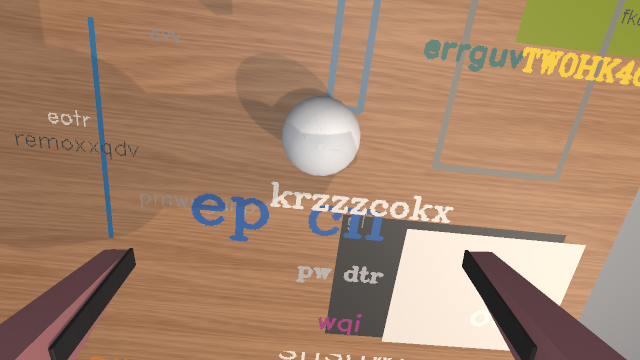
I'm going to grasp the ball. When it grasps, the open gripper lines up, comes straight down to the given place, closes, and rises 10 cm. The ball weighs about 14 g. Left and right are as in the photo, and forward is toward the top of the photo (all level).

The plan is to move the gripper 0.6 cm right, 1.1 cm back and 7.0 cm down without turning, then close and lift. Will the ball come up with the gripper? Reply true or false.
false

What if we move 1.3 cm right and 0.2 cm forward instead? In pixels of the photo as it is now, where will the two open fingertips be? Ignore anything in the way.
[180, 250] and [508, 252]

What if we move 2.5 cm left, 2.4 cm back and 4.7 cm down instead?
[132, 243] and [355, 245]
